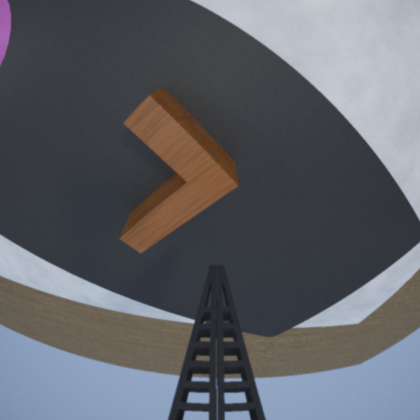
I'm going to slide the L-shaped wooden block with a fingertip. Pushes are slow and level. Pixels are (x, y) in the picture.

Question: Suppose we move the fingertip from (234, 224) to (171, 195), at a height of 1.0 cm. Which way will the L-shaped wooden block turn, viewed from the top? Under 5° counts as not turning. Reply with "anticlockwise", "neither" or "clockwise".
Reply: clockwise
